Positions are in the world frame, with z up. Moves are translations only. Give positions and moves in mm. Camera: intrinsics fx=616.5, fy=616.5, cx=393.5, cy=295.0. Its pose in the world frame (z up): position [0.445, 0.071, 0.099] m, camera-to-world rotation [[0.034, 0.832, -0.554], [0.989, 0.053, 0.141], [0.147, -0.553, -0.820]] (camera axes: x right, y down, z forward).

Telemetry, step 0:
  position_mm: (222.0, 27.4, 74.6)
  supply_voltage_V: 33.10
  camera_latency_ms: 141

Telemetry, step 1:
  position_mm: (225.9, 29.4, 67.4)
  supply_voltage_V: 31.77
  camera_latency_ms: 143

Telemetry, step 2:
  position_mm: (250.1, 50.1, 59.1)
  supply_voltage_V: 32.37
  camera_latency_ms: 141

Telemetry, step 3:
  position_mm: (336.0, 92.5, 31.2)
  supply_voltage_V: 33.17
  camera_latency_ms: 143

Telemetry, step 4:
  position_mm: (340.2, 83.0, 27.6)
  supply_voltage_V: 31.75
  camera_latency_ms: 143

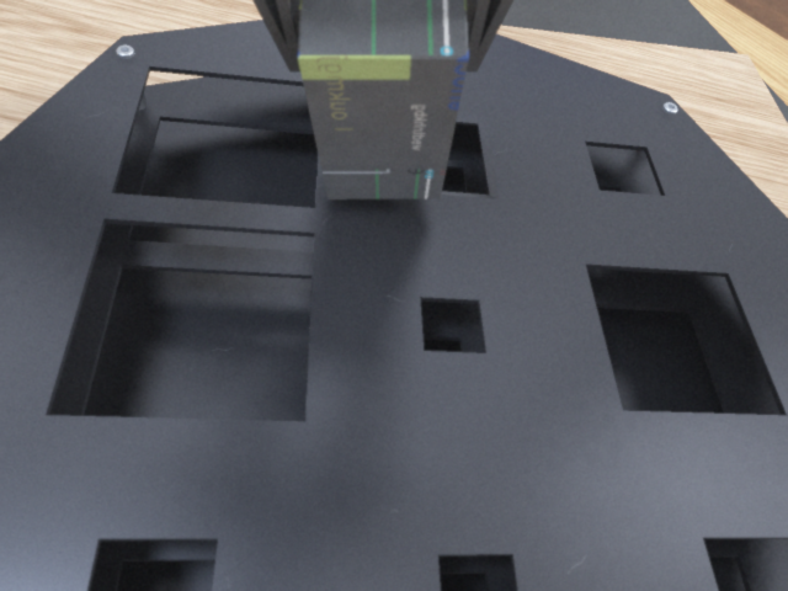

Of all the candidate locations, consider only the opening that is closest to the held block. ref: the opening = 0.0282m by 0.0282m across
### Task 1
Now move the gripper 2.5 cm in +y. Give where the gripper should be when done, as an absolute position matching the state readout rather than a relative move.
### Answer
(340.2, 108.0, 27.6)
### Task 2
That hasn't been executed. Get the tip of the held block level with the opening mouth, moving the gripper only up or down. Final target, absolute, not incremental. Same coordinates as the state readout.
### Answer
(340.2, 83.0, 19.6)
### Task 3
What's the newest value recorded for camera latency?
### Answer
143 ms
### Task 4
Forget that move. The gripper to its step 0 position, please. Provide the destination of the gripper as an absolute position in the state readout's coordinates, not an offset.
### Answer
(222.0, 27.4, 74.6)
